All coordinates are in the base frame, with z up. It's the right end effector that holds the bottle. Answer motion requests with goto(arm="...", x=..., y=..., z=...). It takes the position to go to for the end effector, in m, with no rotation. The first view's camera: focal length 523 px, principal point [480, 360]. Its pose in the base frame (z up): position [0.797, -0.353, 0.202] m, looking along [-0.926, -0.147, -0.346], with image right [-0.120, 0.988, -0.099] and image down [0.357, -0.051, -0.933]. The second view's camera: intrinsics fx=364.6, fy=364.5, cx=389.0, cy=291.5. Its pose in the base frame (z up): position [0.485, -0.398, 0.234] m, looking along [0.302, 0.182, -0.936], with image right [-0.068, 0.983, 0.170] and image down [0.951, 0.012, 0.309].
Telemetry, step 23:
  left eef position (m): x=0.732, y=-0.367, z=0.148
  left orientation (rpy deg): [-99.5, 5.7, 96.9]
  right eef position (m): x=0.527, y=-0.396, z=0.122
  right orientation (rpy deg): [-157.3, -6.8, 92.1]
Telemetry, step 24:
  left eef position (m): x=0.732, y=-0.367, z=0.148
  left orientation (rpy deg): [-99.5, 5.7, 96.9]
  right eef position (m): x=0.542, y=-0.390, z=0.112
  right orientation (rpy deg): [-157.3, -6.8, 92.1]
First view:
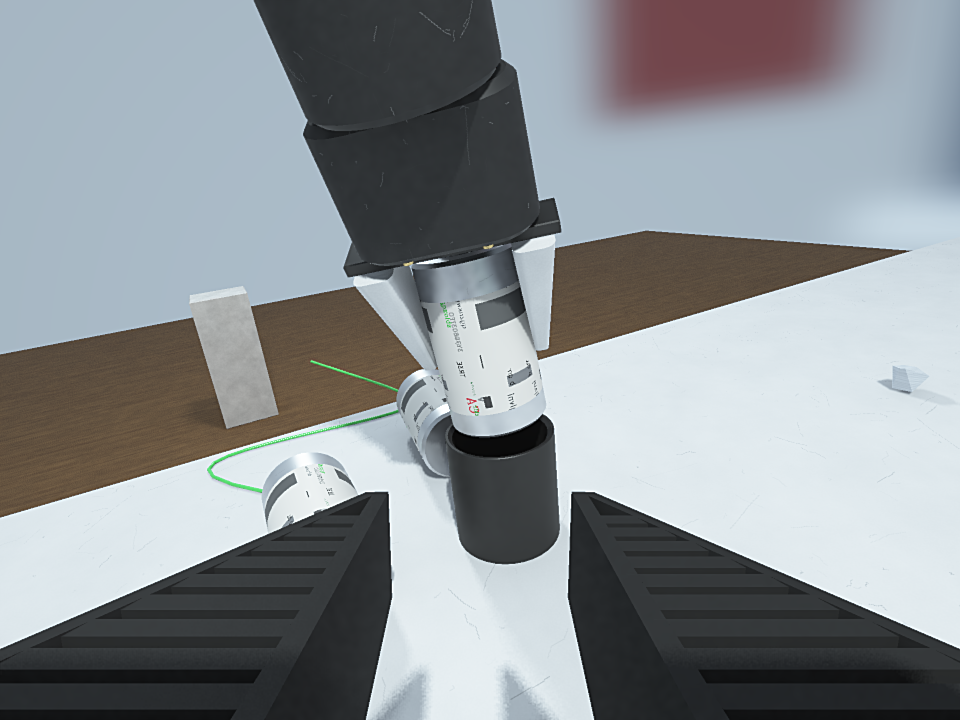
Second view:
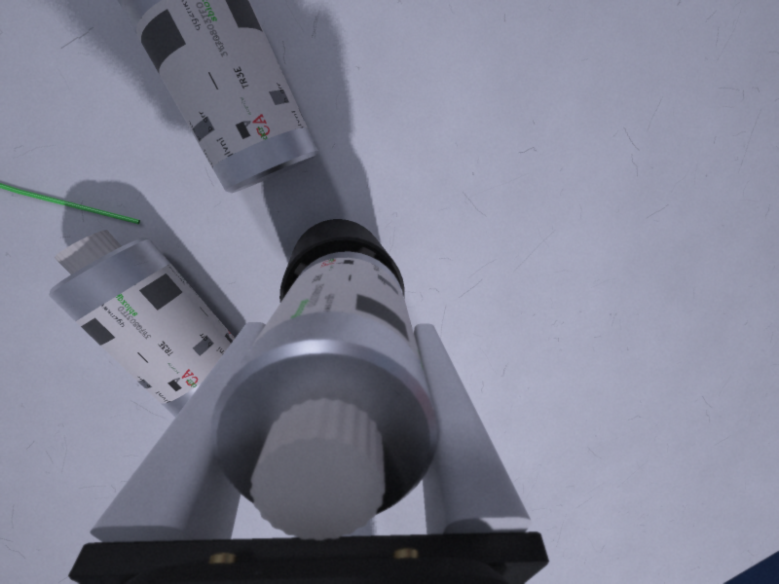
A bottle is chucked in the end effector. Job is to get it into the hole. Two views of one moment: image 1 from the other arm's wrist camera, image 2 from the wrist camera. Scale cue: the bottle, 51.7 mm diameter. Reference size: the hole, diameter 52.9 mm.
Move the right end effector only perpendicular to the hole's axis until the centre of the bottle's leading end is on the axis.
goto(arm="right", x=0.542, y=-0.391, z=0.112)

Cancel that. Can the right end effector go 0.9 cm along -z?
goto(arm="right", x=0.542, y=-0.390, z=0.103)

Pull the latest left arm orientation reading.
[-99.5, 5.7, 96.9]
